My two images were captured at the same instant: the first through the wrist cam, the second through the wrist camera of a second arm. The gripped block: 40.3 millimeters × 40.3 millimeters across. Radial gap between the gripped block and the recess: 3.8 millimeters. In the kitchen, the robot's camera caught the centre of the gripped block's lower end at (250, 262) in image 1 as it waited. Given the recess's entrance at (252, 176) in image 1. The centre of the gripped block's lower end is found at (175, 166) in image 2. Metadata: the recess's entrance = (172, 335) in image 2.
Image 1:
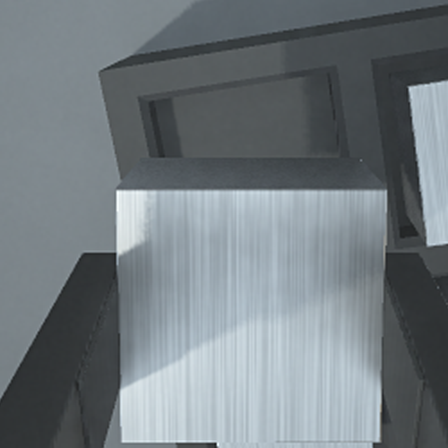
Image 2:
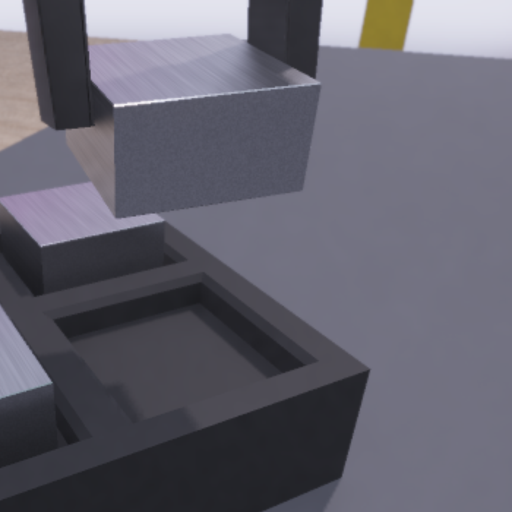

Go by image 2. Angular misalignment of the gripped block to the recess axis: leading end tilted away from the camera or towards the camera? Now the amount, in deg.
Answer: 4° away
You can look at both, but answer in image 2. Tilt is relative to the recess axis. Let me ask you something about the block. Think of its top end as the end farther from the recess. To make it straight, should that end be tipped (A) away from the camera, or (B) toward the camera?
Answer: A
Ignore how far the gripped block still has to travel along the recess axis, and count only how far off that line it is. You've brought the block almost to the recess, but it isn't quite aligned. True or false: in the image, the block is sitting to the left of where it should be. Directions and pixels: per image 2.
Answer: True
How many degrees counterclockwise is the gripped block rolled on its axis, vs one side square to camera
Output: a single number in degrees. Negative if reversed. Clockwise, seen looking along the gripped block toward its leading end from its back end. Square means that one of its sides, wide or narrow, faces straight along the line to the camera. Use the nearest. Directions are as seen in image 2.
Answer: 22
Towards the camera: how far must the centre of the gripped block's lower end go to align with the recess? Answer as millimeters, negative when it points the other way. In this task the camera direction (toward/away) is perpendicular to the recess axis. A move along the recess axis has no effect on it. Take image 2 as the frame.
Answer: 1.9
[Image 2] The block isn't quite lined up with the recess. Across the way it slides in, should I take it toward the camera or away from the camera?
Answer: toward
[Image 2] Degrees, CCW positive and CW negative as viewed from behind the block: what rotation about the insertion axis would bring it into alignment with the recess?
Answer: 9°
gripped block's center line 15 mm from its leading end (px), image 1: (250, 299)
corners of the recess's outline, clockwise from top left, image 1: (146, 102), (330, 73), (355, 248), (179, 273)
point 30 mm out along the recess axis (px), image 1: (249, 222)
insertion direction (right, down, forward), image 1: [0.02, -0.17, 0.99]
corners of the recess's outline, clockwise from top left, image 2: (52, 313), (201, 276), (307, 359), (133, 416)
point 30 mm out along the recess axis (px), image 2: (178, 226)
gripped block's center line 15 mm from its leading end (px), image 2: (179, 97)
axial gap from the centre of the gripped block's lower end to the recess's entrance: 43.5 mm
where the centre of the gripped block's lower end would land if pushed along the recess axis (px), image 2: (168, 330)
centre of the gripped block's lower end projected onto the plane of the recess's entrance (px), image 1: (254, 185)
